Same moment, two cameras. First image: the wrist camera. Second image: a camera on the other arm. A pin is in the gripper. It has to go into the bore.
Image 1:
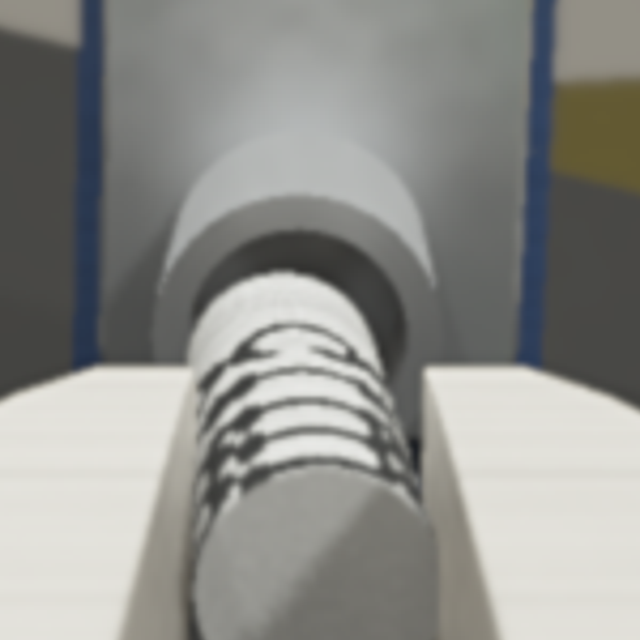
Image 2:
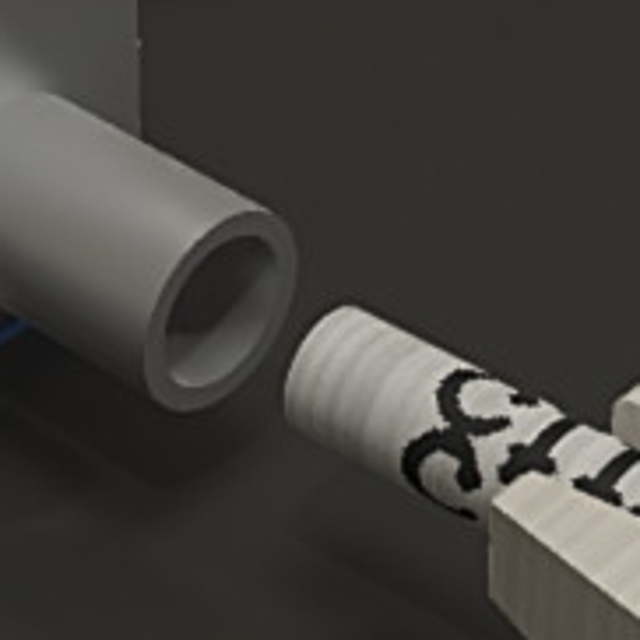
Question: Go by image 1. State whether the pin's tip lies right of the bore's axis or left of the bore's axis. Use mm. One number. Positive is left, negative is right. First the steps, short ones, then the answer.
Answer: Tip at (281, 366), bore at (297, 337)
Gap along the axis ≈ 15.2 mm
Pushed straight in, it lands at (283, 318)
Its miss has a component of 14.3 px left
Scale that way ≈ 13.2 px/mm
Offset = 14.3 / 13.2 = 1.1 mm
Final answer: 1.1
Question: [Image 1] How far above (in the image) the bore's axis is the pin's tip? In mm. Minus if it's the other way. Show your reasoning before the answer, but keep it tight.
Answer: Tip at (281, 366), bore at (297, 337)
Gap along the axis ≈ 15.2 mm
Pushed straight in, it lands at (283, 318)
Its miss has a component of 19.4 px up in the image
Scale that way ≈ 12.88 px/mm
Offset = 19.4 / 12.88 = 1.5 mm
Final answer: 1.5
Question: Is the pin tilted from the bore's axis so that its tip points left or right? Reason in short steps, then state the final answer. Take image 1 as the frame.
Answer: Tip at (281, 366)
30 mm back along its center line: (303, 491)
If it were straight, that would be at (275, 491)
The difference has a component of 27.3 px right
At about 17.05 px/mm, that's 27.3 / 17.05 = 1.6 mm
Its rear end leans asin(1.6 / 30) = 3° that way, so its tip points left
Final answer: left
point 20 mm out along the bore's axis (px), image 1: (296, 405)
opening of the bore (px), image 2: (222, 311)
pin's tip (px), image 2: (327, 369)
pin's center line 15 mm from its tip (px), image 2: (450, 433)
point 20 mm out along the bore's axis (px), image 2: (371, 397)
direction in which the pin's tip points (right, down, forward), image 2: [-0.78, -0.39, 0.49]
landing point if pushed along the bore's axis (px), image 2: (214, 304)
